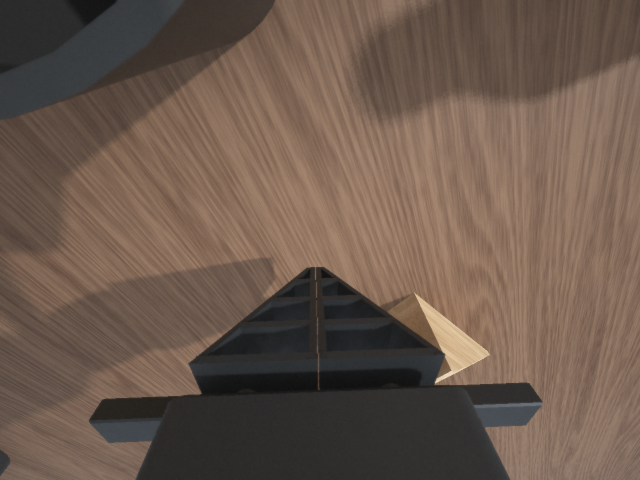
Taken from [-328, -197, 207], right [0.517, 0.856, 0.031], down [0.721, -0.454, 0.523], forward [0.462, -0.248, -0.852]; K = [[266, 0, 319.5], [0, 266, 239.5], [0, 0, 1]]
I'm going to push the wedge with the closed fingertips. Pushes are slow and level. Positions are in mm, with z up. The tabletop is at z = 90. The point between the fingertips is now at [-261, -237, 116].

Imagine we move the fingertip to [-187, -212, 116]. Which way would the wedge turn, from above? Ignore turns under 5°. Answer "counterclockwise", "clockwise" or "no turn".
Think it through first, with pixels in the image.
The push goes from [315, 280] to [424, 349].
In the image, it goes mostly right.
The center of mass is at [438, 348]. Projected to the push's height, it's at [444, 361].
The push's line passes through the center of mass.
Pushing right, through the center of mass, slides it with almost no turn.
Answer: no turn

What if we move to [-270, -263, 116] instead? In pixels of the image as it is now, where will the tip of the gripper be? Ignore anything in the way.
[255, 291]

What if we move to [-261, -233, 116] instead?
[322, 277]
